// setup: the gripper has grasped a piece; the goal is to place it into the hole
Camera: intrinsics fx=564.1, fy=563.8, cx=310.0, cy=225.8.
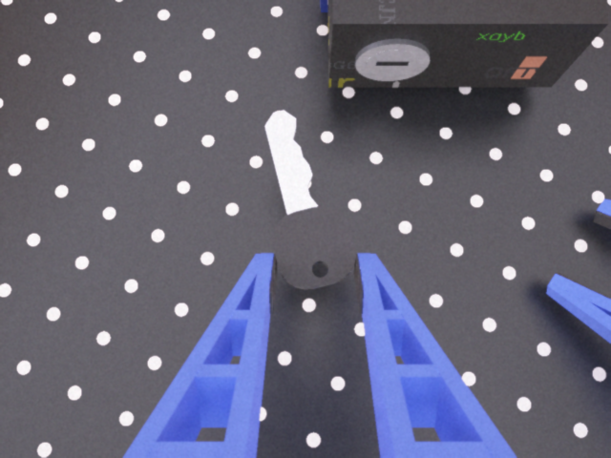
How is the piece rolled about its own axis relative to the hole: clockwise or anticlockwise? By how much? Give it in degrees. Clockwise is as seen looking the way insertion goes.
0°
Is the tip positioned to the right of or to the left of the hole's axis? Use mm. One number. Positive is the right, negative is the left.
-30.5
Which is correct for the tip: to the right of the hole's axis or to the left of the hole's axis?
left
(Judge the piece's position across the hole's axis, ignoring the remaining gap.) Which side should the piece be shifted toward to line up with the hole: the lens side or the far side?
the far side
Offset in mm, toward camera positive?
7.3 mm
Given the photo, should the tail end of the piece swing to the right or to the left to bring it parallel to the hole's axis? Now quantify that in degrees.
14° left
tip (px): (278, 113)
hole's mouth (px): (392, 63)
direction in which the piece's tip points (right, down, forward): [-0.25, -0.94, 0.21]
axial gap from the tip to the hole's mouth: 17.3 mm
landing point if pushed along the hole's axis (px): (279, 53)
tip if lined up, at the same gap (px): (394, 121)
